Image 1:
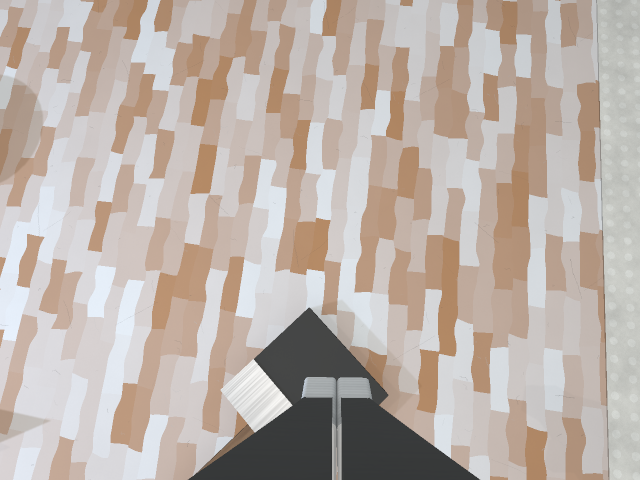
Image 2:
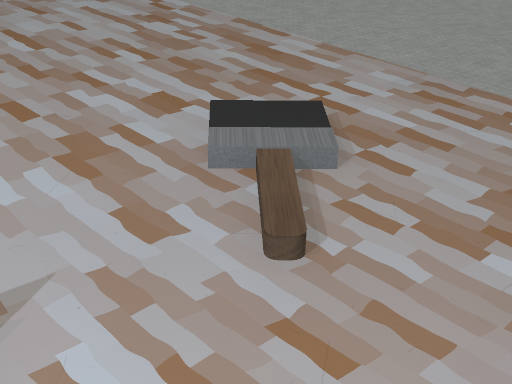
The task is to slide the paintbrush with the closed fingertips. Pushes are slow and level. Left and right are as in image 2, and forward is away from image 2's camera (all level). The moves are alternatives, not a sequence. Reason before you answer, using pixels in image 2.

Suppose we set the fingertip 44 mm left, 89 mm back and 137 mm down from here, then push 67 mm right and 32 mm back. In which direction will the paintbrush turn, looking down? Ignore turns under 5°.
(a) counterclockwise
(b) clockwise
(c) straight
Center of mass: (271, 149)
Path: (177, 174) to (317, 209)
Looking along the push, its line passes 54 mm right of the center of mass.
Pushing on the right turns it counterclockwise.
Answer: a

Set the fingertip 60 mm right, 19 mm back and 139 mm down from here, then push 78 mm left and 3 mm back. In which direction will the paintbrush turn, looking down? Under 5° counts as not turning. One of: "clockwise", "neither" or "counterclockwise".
Center of mass: (271, 149)
Path: (367, 127) to (235, 127)
Looking along the push, its line passes 31 mm right of the center of mass.
Pushing on the right turns it counterclockwise.
Answer: counterclockwise

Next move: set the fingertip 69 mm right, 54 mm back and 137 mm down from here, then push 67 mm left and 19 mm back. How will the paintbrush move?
Center of mass: (271, 149)
Path: (393, 149) to (271, 162)
Looking along the push, its line passes 19 mm left of the center of mass.
Pushing on the left turns it clockwise.
Answer: It slides, and turns clockwise by about 35° (seen from above).
